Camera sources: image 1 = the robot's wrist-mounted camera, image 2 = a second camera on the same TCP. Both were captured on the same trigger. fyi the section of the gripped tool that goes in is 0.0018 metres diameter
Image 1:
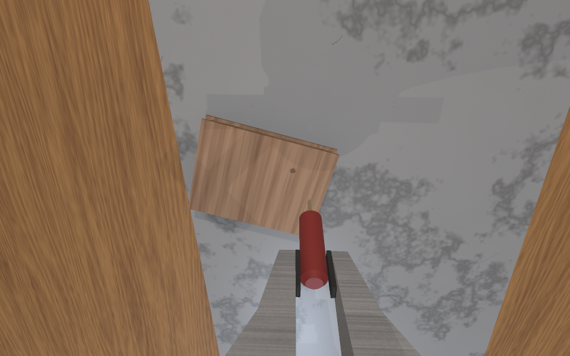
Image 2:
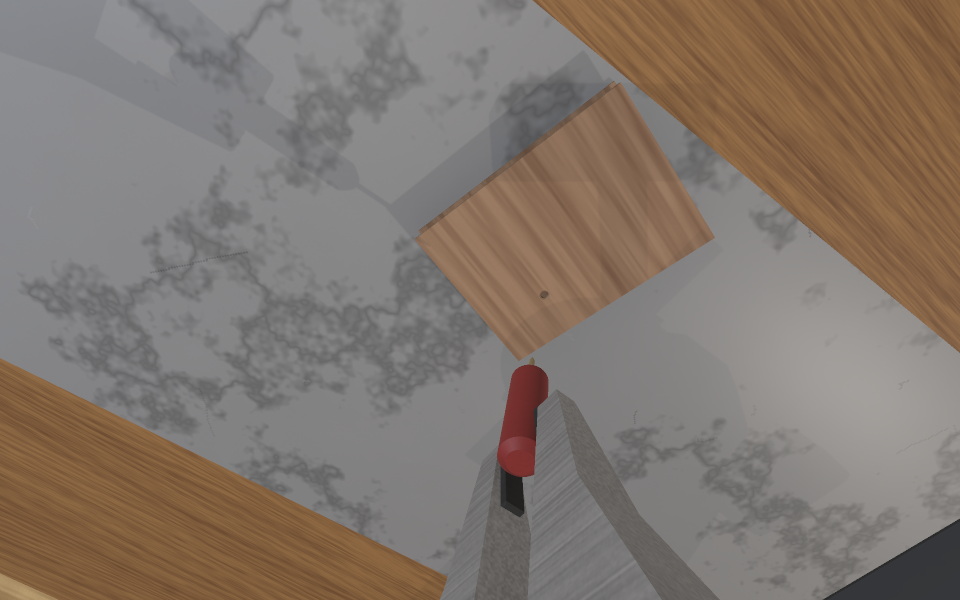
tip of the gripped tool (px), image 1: [309, 199]
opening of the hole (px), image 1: [292, 170]
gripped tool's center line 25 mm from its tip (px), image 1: [311, 232]
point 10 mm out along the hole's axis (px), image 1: [292, 177]
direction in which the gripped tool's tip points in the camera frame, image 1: [0.03, -0.55, 0.84]
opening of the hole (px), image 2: [544, 295]
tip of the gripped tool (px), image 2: [532, 357]
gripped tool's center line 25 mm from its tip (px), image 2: [527, 398]
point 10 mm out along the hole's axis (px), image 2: [547, 307]
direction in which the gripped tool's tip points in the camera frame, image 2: [0.15, -0.34, 0.93]
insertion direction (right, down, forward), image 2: [0.03, -0.43, 0.90]
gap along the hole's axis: 33.6 mm
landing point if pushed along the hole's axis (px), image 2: [526, 309]
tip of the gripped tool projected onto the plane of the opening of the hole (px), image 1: [306, 173]

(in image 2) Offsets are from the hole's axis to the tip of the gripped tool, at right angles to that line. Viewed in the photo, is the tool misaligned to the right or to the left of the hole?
Left

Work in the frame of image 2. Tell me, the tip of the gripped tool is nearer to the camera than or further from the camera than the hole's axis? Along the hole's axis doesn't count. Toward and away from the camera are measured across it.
further

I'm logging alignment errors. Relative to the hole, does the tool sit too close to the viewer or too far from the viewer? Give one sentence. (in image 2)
It sits too far from the viewer.

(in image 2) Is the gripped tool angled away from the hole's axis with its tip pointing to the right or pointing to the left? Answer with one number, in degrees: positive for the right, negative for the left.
6

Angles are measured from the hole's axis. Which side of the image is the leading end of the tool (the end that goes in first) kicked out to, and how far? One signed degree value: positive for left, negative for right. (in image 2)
-6°

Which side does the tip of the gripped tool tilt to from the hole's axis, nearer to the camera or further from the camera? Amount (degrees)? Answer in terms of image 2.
6 deg further

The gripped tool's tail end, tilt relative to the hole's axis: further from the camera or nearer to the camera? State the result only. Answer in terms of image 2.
nearer

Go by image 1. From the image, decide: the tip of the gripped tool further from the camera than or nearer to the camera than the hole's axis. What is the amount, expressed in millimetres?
1.8 mm further

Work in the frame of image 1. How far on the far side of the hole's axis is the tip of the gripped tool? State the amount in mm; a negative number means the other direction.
1.8
